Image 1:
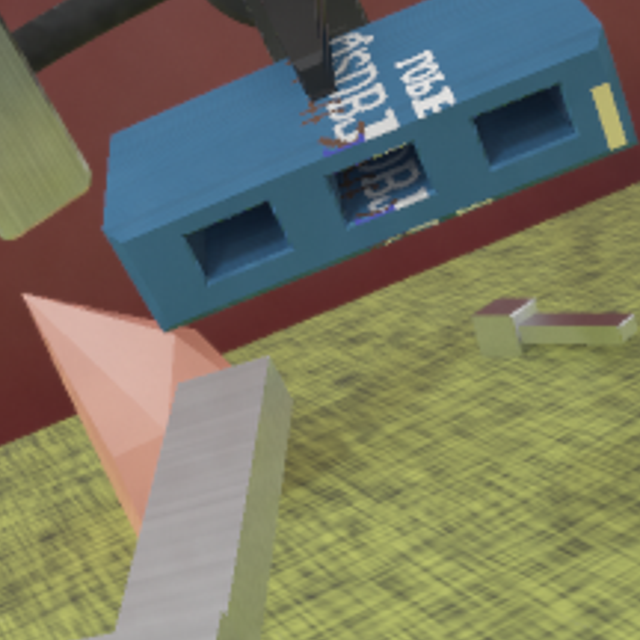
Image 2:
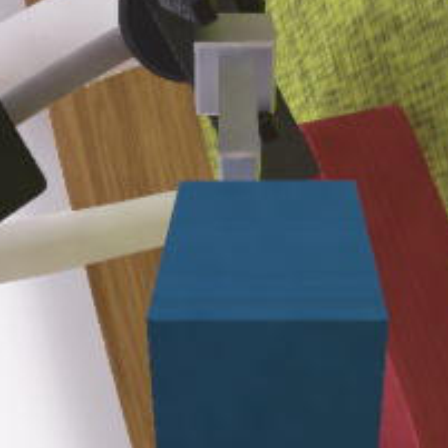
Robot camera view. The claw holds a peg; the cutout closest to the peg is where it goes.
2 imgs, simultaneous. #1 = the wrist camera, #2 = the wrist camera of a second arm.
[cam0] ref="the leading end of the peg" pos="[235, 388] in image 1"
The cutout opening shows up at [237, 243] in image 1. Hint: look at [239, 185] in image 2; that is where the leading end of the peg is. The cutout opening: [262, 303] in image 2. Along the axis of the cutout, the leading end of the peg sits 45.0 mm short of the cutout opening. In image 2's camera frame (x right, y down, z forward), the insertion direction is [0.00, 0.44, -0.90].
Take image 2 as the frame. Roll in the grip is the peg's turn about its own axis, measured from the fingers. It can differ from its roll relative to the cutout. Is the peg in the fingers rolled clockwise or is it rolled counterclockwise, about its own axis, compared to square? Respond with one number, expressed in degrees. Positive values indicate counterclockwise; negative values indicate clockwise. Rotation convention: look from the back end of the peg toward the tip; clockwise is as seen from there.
27

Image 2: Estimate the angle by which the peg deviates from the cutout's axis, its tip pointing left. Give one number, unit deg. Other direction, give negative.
-3

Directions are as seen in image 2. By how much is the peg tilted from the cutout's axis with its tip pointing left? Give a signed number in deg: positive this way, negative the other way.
-3

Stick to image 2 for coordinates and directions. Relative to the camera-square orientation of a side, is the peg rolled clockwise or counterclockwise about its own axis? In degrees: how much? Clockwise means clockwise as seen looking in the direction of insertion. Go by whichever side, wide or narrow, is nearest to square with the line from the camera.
Counterclockwise, 2°

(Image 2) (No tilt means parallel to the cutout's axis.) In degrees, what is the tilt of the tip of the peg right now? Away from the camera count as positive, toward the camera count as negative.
+9°

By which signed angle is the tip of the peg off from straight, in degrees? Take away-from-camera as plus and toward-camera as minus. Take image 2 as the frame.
+9°

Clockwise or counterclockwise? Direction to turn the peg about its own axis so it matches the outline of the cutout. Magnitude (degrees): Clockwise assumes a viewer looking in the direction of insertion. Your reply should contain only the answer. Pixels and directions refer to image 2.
Clockwise, 1°

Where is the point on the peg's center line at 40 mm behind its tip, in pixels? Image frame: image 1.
[192, 613]

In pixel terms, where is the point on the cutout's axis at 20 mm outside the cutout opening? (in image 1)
[244, 309]

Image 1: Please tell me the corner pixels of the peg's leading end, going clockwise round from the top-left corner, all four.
[186, 382], [266, 358], [285, 393], [206, 416]

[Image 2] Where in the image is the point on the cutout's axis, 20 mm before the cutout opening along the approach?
[263, 245]

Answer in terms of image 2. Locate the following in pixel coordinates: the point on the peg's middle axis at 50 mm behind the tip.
[235, 78]

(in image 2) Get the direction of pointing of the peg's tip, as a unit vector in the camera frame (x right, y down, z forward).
[0.04, 0.58, -0.82]

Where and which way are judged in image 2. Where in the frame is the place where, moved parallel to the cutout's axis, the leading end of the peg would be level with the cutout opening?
[230, 298]

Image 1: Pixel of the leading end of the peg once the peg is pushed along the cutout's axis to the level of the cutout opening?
[222, 223]
